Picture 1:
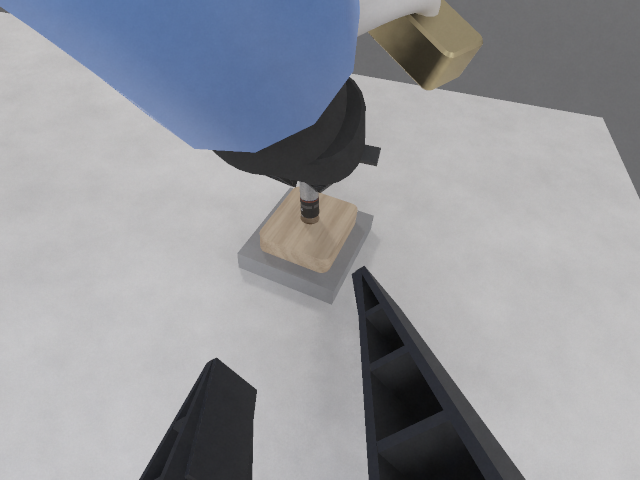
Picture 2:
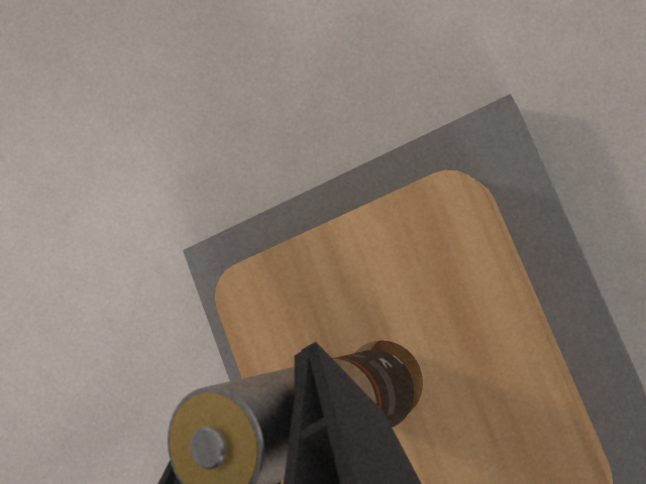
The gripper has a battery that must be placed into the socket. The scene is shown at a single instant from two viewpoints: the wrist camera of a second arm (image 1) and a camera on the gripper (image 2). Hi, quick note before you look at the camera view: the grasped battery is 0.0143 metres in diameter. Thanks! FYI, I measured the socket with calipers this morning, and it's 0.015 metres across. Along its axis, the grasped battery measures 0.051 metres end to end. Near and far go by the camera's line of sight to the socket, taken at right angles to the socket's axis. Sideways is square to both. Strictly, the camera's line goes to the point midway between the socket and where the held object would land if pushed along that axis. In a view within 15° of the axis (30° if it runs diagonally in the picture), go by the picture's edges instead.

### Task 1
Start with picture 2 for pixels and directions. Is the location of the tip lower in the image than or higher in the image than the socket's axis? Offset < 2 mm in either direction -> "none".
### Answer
none
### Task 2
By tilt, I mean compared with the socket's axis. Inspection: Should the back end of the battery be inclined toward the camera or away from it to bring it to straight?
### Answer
The back end should be inclined 6.1° toward the camera.
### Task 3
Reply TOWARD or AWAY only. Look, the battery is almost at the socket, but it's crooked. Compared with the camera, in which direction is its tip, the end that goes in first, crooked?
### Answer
TOWARD
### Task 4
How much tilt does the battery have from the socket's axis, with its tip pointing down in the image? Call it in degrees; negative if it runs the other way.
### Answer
4.4
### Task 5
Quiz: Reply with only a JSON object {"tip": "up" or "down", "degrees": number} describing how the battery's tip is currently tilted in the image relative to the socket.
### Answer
{"tip": "down", "degrees": 4.4}
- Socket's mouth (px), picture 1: (309, 217)
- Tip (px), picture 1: (310, 213)
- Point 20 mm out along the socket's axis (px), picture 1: (311, 198)
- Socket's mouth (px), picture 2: (383, 380)
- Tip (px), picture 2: (377, 389)
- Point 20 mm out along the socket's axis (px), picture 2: (349, 399)
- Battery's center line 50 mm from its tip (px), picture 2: (211, 446)
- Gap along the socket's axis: 5.5 mm
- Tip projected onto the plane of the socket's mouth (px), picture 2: (385, 384)
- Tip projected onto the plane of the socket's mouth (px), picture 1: (309, 218)
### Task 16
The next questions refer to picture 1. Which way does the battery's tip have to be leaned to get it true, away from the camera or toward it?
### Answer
Away
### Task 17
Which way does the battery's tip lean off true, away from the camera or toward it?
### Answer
Toward
